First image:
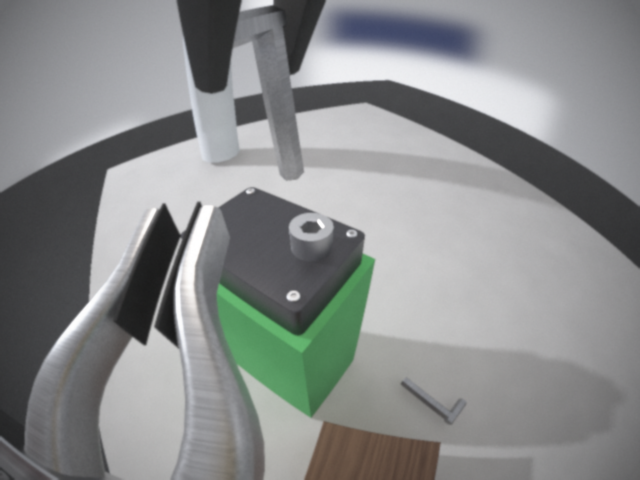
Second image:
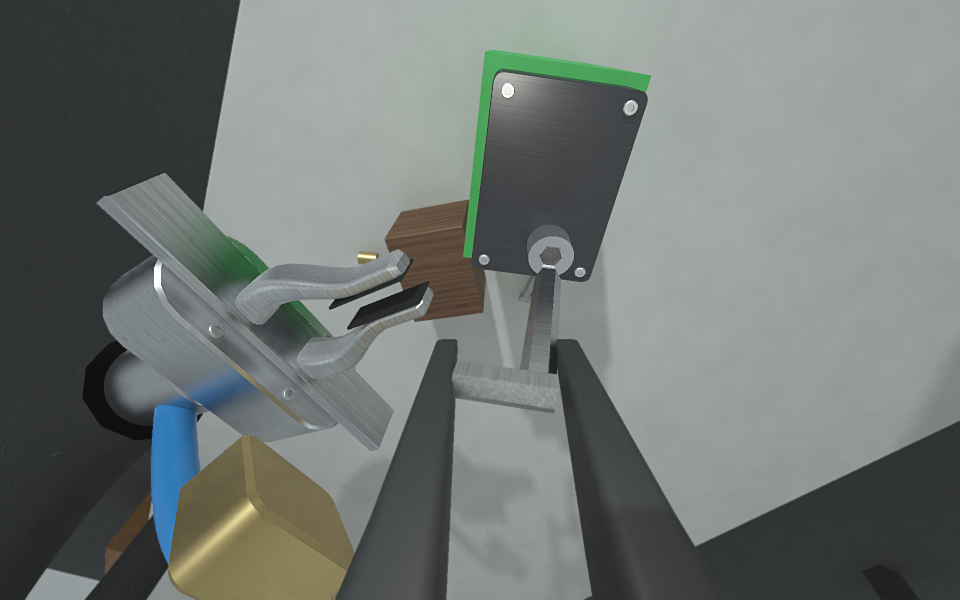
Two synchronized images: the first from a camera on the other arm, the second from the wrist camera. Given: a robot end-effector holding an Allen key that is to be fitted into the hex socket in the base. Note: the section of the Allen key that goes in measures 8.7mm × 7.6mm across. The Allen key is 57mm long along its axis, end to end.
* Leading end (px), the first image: (292, 174)
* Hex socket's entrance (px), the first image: (311, 226)
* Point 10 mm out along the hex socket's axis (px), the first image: (310, 205)
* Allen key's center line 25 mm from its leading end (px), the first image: (280, 109)
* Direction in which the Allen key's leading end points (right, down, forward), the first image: [0.09, 0.65, 0.75]
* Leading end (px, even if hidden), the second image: (548, 277)
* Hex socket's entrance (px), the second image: (551, 257)
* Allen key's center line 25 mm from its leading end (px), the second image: (543, 320)
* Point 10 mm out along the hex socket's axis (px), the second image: (553, 269)
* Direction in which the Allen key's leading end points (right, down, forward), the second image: [0.20, -0.53, 0.83]
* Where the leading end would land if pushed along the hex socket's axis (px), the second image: (541, 246)
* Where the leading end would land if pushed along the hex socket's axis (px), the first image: (295, 228)
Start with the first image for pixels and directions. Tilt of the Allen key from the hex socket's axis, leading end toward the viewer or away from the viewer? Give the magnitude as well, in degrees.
Away, 7°
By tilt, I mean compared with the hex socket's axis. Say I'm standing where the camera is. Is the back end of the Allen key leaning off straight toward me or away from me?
Toward
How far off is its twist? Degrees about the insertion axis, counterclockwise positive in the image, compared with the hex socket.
+7
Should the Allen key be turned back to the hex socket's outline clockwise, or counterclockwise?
clockwise
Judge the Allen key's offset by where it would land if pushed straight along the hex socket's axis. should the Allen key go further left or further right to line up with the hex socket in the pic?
further right
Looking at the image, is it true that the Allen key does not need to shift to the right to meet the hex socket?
No
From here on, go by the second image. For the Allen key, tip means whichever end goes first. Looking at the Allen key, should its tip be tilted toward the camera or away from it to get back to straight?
toward
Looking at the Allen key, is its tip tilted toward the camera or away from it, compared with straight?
away
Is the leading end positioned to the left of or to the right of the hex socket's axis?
Left
